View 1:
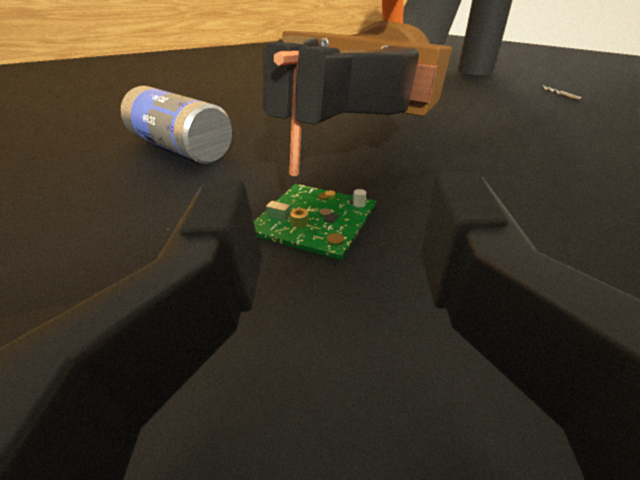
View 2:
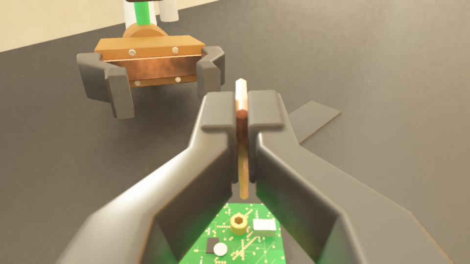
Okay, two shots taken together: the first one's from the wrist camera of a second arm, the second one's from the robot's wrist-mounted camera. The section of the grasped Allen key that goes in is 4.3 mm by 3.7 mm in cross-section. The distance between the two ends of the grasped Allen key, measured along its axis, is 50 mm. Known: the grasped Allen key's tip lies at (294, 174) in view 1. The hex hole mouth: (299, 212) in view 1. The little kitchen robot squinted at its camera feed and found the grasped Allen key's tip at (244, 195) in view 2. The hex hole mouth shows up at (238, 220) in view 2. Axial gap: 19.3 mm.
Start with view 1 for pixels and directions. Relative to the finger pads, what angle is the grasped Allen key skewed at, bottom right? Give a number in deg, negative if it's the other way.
0

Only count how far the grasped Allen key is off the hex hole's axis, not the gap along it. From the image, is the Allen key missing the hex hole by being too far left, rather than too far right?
Yes

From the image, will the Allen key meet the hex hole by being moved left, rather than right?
No

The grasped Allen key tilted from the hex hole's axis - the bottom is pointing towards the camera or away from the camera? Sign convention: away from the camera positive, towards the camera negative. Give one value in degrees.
-4

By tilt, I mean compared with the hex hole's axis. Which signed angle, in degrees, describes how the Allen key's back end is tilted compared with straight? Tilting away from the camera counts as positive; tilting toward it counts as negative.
+4°

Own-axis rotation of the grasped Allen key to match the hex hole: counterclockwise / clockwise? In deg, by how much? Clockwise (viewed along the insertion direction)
Hard to tell from this view: probably between 21° clockwise and 9° counterclockwise. A closer look or another angle would help.

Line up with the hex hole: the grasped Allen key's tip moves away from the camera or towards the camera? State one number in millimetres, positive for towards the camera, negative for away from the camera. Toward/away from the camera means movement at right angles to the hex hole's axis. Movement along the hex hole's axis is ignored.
1
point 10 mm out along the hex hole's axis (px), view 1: (298, 194)
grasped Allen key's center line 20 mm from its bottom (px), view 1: (296, 130)
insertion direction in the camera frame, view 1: [-0.01, 0.81, 0.58]
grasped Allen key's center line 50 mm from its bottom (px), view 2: (241, 104)
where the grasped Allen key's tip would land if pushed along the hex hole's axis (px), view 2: (243, 221)
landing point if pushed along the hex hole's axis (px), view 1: (295, 211)

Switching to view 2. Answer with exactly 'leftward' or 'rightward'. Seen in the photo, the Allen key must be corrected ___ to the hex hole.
leftward

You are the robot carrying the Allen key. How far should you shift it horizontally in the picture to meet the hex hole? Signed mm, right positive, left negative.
-2 mm
